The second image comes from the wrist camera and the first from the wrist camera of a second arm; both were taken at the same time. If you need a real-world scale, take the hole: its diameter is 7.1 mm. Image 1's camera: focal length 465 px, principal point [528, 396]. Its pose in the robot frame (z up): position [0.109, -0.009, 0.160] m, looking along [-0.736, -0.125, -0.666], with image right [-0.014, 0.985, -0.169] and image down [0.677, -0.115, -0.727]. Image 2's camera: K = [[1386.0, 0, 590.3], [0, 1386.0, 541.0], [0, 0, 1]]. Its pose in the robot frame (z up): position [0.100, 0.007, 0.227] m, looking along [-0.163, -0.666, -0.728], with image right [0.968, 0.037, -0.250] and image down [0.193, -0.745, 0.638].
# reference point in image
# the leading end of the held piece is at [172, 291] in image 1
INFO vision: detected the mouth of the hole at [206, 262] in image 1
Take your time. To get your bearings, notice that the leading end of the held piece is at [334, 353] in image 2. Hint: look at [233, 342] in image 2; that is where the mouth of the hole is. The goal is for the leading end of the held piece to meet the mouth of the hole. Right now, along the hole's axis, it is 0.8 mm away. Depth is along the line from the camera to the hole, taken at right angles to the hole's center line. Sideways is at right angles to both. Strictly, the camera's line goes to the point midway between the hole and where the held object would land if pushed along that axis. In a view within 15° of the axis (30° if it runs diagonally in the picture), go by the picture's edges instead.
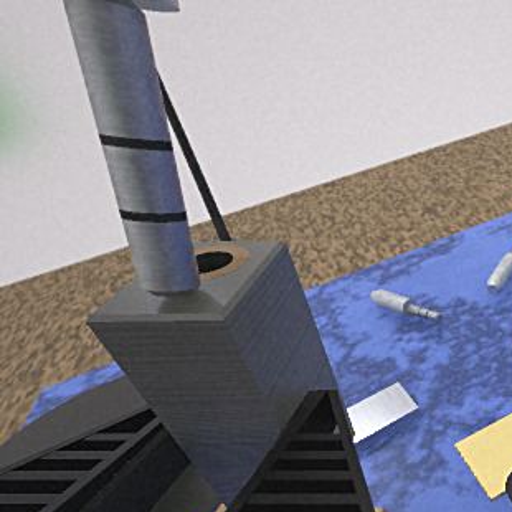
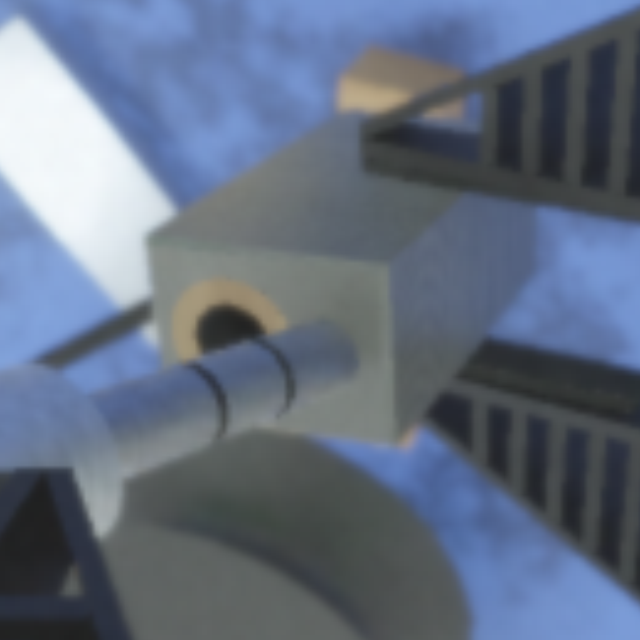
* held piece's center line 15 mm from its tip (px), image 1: [142, 162]
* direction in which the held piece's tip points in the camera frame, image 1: [-0.12, 0.88, 0.46]
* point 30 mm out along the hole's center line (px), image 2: [32, 510]
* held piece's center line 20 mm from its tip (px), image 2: [161, 416]
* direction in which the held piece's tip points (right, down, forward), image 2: [0.47, -0.34, 0.81]
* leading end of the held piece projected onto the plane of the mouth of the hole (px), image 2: [338, 349]
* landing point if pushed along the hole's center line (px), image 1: [176, 297]

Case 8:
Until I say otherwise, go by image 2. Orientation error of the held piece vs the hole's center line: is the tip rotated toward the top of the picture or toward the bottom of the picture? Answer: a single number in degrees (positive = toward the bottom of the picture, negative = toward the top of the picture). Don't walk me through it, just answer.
+15

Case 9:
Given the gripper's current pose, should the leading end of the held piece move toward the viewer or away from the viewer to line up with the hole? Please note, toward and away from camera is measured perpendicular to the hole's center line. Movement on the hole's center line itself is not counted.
away

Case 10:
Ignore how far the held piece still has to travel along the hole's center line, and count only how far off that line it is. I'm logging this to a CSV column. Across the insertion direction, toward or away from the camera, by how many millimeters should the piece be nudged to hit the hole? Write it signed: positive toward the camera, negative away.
-7.4

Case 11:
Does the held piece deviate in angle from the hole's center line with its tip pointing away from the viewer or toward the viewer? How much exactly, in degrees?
6° toward

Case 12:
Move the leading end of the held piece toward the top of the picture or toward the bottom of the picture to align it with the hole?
up

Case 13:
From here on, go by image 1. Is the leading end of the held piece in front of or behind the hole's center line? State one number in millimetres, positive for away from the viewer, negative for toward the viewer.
-8.1

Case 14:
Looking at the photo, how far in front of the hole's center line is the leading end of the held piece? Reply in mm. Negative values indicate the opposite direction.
+8.1

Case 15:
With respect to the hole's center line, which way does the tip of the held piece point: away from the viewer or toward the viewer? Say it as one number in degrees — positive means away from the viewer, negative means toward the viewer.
-8

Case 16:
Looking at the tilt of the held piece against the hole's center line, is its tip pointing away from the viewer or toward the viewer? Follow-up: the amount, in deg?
8° toward
